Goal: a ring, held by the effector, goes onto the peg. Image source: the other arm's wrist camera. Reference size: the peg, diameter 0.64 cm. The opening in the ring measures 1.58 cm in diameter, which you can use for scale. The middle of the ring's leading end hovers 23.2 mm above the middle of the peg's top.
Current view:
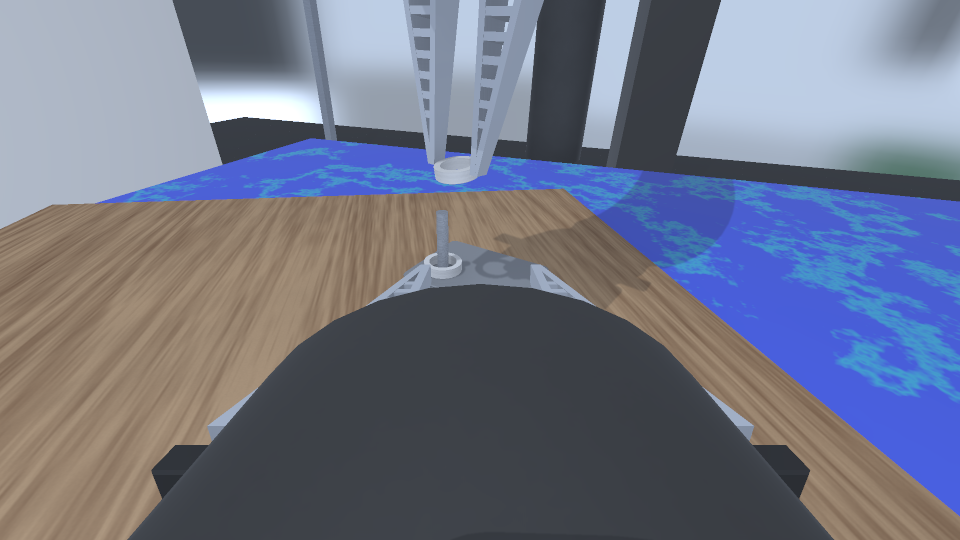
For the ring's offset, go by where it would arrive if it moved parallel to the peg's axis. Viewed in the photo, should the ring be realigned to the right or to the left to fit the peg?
Left
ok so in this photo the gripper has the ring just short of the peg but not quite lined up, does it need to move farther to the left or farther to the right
farther to the left
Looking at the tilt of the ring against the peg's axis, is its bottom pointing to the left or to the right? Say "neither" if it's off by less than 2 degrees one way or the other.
Right
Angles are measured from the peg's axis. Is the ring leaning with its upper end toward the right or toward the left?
Its upper end is leaning toward the left.
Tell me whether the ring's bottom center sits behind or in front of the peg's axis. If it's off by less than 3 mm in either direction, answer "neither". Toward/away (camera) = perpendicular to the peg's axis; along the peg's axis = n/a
In front
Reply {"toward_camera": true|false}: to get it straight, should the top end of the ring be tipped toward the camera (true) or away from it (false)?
{"toward_camera": false}
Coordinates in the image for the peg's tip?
(442, 212)
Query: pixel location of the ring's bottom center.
(457, 175)
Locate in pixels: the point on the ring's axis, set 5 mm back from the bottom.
(456, 165)
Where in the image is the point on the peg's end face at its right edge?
(448, 212)
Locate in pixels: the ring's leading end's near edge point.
(458, 184)
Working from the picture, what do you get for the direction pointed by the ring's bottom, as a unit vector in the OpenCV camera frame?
[0.09, 0.81, 0.58]
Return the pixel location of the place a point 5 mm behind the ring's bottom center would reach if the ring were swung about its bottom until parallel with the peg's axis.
(457, 165)
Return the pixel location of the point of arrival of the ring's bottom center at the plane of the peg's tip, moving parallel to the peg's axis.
(457, 219)
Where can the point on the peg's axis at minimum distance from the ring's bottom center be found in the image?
(441, 169)
